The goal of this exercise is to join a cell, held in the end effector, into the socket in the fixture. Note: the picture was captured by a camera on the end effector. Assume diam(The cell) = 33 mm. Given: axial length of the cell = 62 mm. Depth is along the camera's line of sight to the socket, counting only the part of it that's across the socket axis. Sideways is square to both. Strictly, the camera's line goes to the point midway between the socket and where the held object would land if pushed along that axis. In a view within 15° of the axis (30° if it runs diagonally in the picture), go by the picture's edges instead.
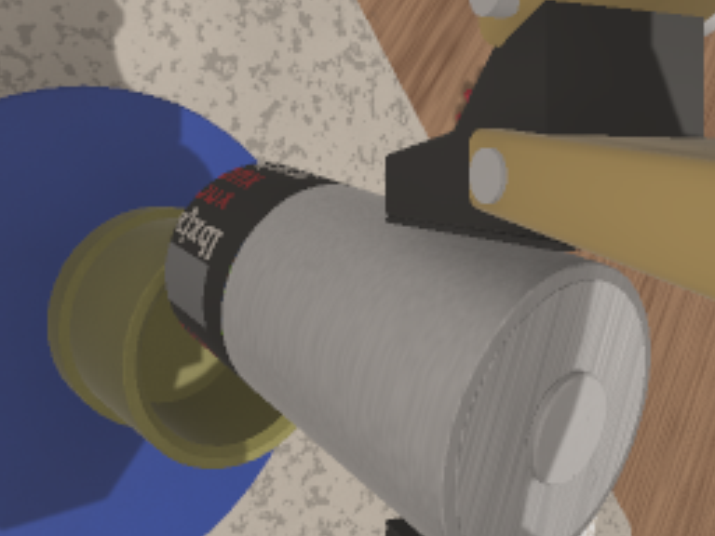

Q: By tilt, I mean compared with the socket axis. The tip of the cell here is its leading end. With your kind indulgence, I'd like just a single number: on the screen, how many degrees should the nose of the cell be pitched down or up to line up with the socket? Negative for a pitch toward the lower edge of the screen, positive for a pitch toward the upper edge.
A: -9°
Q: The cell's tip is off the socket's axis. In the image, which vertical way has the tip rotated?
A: Up
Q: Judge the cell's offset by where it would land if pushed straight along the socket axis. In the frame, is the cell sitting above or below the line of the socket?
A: Above
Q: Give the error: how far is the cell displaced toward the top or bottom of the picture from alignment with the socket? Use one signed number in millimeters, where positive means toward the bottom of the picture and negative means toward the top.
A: -15 mm
